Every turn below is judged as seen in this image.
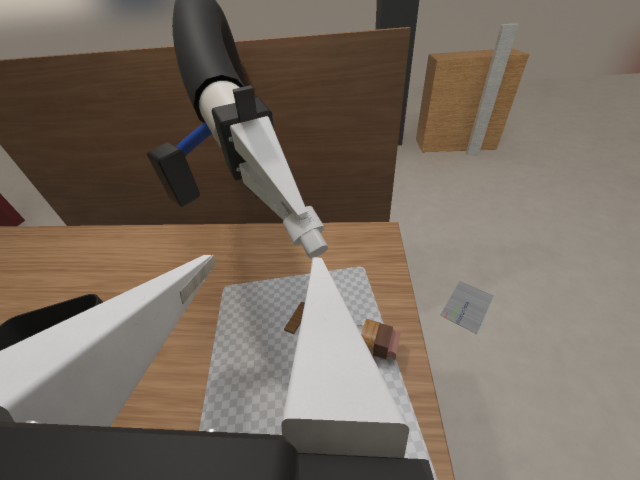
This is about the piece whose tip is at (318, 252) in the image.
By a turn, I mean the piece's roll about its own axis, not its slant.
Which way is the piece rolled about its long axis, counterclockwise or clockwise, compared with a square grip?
counterclockwise
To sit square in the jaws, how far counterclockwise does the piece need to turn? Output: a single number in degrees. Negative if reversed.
-18
